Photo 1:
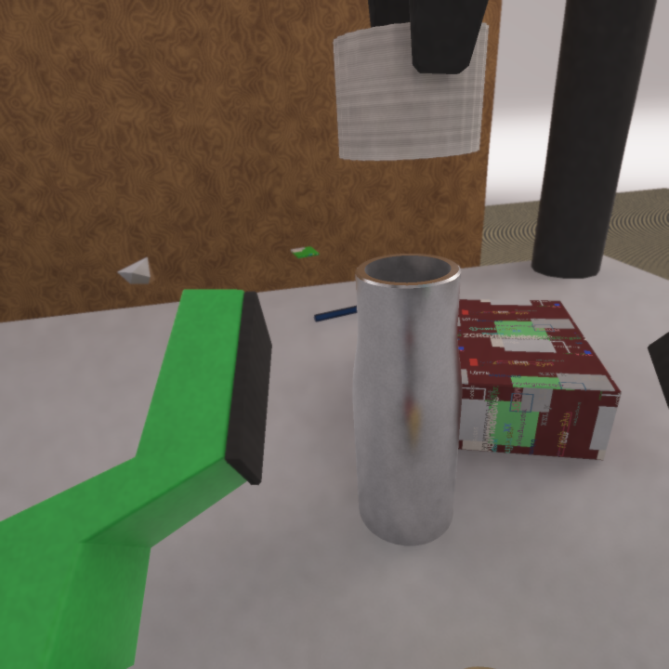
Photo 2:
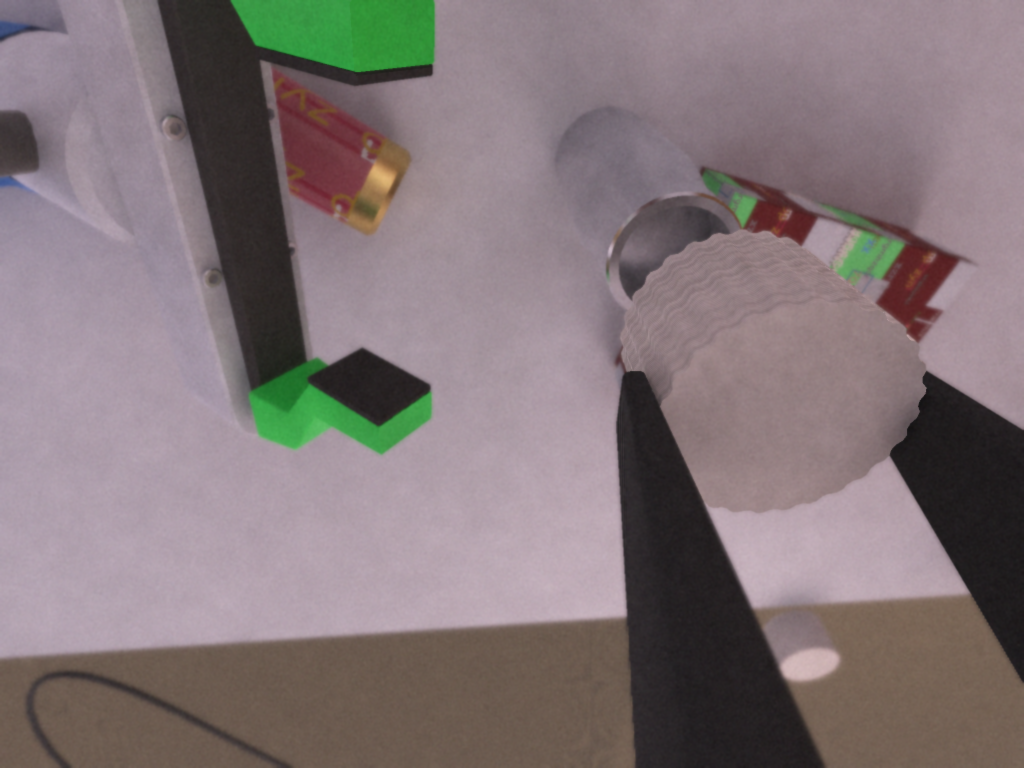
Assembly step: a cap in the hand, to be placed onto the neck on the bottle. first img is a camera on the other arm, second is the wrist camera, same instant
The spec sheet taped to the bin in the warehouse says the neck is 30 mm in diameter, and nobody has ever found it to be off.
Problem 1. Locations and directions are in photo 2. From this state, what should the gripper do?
It's lined up and straight, so guide it straight on.
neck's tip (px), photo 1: (407, 267)
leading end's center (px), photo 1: (407, 152)
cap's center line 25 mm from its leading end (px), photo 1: (408, 36)
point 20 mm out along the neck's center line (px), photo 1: (407, 196)
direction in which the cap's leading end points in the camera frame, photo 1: [0.06, 0.89, 0.44]
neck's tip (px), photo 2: (675, 263)
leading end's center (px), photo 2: (723, 330)
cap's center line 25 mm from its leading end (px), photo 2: (785, 420)
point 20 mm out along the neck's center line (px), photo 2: (704, 303)
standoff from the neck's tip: 30.8 mm
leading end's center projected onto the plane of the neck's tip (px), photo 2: (675, 262)
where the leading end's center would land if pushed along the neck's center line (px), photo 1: (406, 268)
